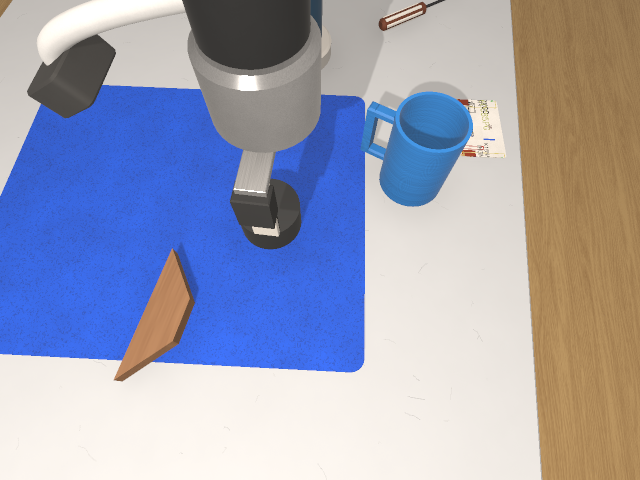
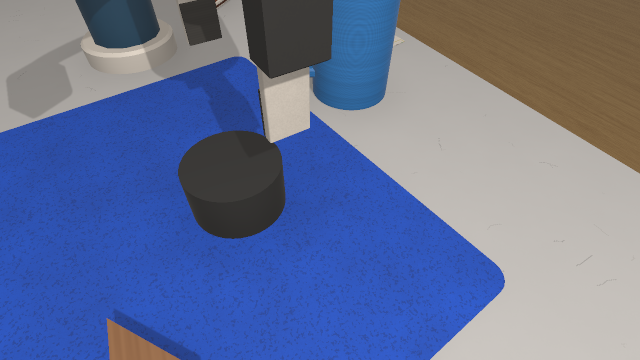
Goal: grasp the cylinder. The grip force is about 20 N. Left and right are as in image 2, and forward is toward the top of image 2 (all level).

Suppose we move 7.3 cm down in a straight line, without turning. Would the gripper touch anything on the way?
No.
